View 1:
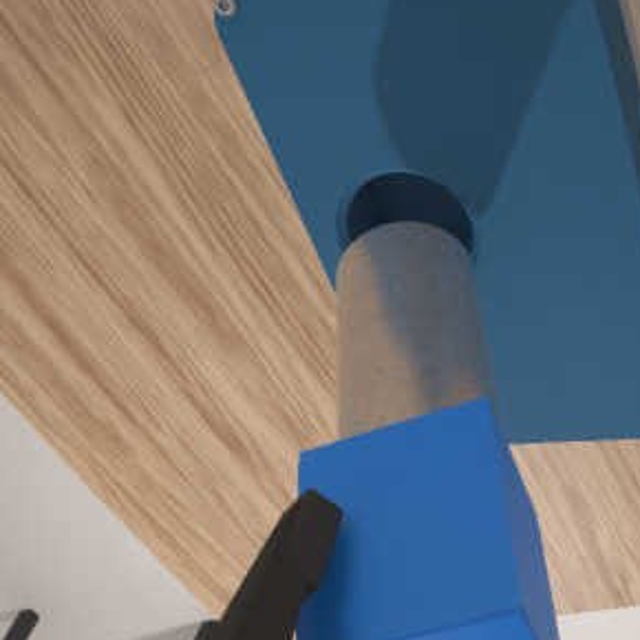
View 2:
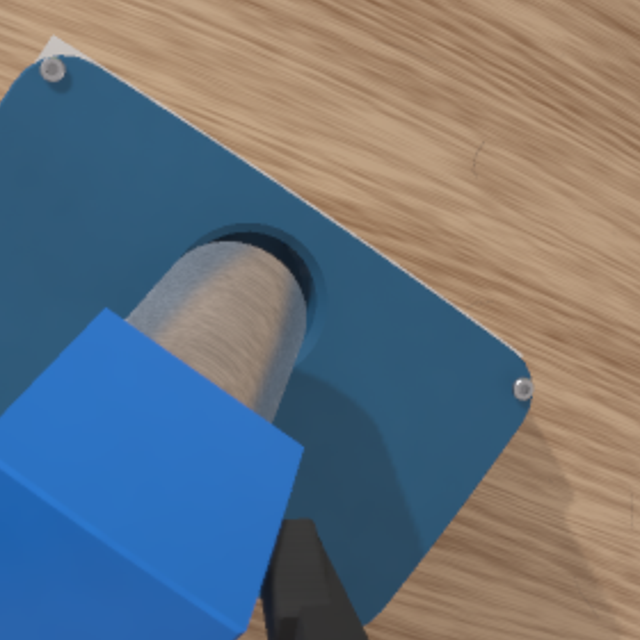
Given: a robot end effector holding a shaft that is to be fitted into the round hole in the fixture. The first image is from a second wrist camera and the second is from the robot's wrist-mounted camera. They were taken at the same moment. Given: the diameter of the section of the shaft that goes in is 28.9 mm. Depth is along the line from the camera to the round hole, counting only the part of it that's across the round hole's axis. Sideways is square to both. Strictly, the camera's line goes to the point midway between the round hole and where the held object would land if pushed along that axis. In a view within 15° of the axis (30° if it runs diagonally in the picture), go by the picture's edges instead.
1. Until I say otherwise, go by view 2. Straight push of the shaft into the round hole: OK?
Not yet. Tilt the shaft's back end 17 degrees to the right and 10 degrees toward the top of the picture, pivoting on its leading end. Move the shaft 4.5 mm to the right. Then slide it straight in.

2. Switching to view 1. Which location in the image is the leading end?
[405, 278]

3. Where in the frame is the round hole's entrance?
[406, 234]

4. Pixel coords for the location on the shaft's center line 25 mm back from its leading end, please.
[412, 355]

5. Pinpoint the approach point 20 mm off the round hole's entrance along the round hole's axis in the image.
[377, 283]

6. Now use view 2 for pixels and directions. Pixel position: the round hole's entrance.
[247, 304]

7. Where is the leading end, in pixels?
[231, 314]

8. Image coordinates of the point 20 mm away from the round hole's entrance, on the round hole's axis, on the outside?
[259, 321]

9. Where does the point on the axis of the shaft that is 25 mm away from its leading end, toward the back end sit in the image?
[200, 365]

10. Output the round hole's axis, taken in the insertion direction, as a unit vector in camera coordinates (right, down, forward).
[0.00, -0.18, 0.98]

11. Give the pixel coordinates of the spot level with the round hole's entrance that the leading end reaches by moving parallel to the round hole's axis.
[225, 303]

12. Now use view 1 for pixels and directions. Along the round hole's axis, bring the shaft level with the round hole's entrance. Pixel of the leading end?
[422, 247]

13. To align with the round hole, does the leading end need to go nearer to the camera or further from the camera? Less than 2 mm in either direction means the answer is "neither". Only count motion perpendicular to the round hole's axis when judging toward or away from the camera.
neither

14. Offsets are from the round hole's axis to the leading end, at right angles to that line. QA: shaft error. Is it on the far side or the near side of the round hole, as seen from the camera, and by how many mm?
Far side, 1.1 mm
